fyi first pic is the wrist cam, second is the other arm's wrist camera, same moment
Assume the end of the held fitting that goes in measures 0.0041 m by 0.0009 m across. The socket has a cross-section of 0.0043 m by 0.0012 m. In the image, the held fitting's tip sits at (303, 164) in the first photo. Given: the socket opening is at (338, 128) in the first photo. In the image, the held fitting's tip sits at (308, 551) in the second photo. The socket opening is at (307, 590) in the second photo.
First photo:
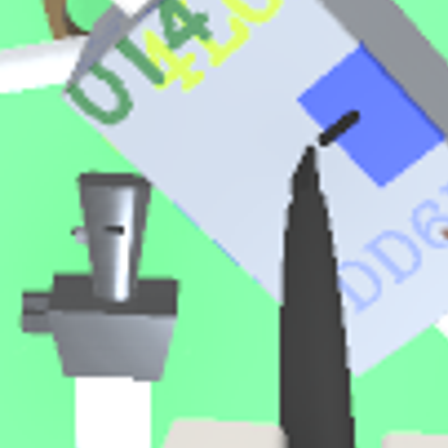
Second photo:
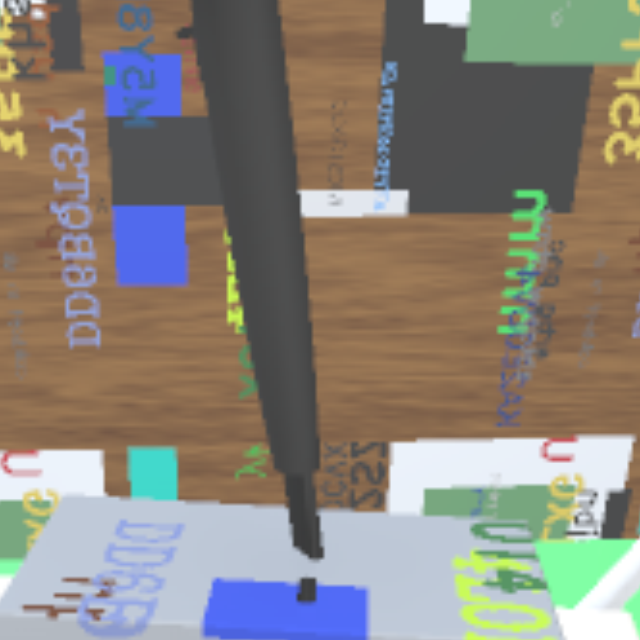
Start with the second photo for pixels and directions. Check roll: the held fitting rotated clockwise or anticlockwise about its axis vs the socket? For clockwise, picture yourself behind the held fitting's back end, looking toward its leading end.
Anticlockwise

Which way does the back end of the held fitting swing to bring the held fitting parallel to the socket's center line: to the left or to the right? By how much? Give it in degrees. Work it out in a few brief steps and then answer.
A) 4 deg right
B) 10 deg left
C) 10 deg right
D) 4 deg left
Leading end at (308, 551)
30 mm back along its center line: (243, 68)
If it were straight, that would be at (331, 65)
The difference has a component of 88.7 px to the left
At about 17.3 px/mm, that's 88.7 / 17.3 = 5.1 mm
Its back end leans asin(5.1 / 30) = 10° that way, so its leading end points to the right
Answer: C

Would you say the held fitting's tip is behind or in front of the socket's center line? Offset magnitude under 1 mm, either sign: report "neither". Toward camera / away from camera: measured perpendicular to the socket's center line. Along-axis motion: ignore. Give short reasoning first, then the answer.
The second photo: leading end at (308, 551), socket at (307, 590)
The first photo: leading end at (303, 164), socket at (338, 128)
Let g be the gap along the axis, d the offset away from the second photo's camera, and s the offset to the right in the second photo
s ≈ 0.0 mm
In the second photo it looks 2.6 mm out along the axis: 0.91 g + 0.41 d = 2.6
In the first photo it looks -2.5 mm across the axis (right is positive): -0.64 d - 0.77 s = -2.5
Solving: g = 1.1 mm, d = 3.9 mm
Answer: Behind

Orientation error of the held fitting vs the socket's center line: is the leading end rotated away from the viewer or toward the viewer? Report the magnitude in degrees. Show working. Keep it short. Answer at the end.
If it were straight, the held fitting would be seen about 67° from end-on
It's seen about 69° from end-on
Its back end leans 69 - 67 = 2° away from the viewer, so its leading end points toward the viewer
Answer: 2 deg toward
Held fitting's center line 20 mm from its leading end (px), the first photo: (311, 328)
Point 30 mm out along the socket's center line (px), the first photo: (313, 335)
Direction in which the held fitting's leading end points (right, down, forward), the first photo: [-0.06, -0.75, 0.66]
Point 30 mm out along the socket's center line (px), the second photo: (331, 92)
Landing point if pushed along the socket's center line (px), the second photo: (307, 566)
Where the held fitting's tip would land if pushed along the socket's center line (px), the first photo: (304, 157)

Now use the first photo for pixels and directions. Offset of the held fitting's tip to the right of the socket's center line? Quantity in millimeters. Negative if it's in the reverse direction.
-2.4
